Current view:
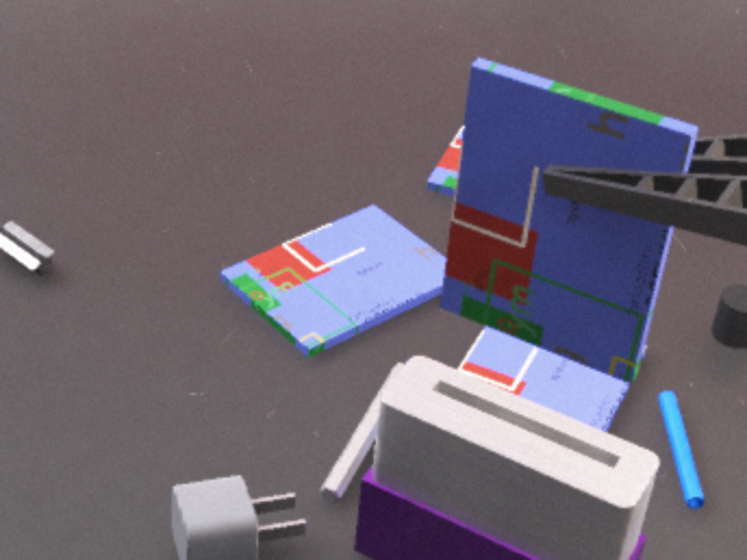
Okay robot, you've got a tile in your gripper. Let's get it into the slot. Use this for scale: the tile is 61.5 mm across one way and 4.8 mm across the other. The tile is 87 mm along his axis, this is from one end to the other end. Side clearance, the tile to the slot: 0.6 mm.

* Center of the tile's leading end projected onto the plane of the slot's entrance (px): (517, 436)
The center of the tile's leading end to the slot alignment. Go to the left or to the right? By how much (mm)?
Right, 1.2 mm
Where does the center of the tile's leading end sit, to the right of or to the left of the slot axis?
Left
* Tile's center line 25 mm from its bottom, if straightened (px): (548, 276)
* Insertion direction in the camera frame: [0.00, 0.80, 0.61]
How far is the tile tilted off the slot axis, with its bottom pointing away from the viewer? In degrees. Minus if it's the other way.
1
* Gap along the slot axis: 40.1 mm
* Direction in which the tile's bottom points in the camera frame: [0.01, 0.79, 0.61]
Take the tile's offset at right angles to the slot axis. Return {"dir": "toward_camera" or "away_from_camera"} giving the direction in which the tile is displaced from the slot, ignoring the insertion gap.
{"dir": "toward_camera"}
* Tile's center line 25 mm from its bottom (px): (547, 276)
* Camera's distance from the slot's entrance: 49.7 cm
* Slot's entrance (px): (524, 422)
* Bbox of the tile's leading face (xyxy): [439, 299, 637, 385]
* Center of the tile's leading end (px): (535, 340)
